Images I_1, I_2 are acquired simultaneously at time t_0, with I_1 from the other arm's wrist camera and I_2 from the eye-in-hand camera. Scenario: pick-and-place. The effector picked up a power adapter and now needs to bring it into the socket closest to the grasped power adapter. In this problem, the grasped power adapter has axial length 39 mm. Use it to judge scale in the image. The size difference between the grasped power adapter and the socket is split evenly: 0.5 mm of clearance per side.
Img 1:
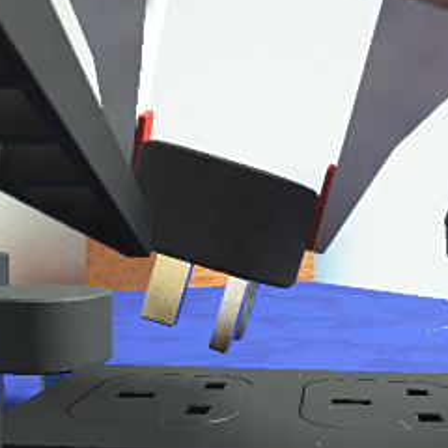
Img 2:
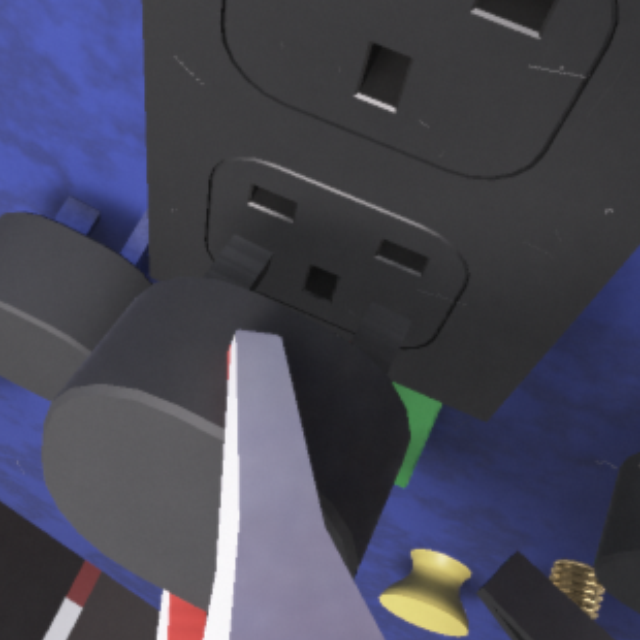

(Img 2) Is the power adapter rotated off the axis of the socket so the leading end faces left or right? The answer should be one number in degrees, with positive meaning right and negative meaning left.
4
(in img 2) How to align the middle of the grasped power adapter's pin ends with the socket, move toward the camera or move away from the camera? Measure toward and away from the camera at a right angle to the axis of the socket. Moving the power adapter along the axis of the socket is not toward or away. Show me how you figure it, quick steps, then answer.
Img 2: leading end at (303, 326), socket at (327, 261)
Img 1: leading end at (188, 331), socket at (166, 395)
Let g be the gap along the axis, d the offset away from img 2's camera, and s the offset to the right in img 2
s ≈ 1.0 mm
In img 2 it looks 10.4 mm out along the axis: 0.85 g + 0.53 d = 10.4
In img 1 it looks 5.2 mm across the axis (right is positive): -0.95 d - 0.3 s = 5.2
Solving: g = 15.8 mm, d = -5.8 mm
Answer: away
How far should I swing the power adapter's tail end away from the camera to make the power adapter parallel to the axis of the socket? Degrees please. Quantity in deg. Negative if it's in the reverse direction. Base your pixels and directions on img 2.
15
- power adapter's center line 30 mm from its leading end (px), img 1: (224, 207)
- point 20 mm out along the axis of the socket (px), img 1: (166, 312)
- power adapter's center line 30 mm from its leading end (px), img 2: (217, 470)
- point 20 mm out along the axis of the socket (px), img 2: (279, 360)
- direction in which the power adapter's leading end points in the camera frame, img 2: [0.40, -0.64, 0.65]
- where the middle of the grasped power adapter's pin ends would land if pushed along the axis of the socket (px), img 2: (340, 247)
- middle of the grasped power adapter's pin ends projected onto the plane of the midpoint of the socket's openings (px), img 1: (188, 397)
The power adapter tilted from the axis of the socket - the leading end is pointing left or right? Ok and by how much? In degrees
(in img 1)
left, 16 degrees
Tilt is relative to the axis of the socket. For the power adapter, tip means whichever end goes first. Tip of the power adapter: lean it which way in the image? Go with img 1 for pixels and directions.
Right
